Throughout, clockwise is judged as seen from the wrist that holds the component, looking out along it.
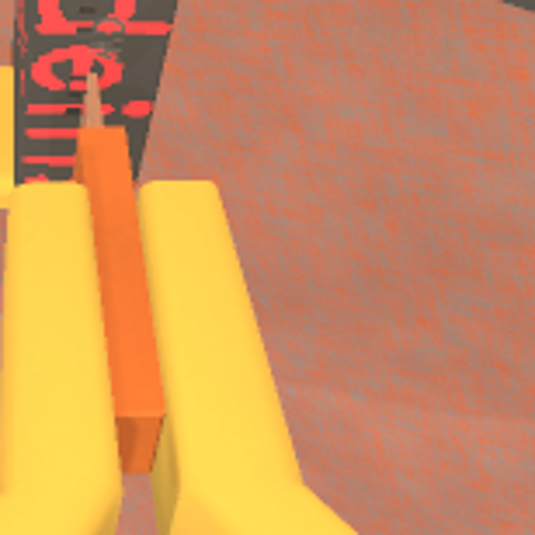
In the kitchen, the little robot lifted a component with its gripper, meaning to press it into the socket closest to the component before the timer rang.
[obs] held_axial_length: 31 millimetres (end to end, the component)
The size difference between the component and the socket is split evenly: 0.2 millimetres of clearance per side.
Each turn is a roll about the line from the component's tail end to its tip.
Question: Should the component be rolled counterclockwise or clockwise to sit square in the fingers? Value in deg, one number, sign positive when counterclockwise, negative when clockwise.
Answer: 0
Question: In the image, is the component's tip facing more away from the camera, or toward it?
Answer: away
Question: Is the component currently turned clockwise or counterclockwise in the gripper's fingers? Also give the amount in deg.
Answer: 0°
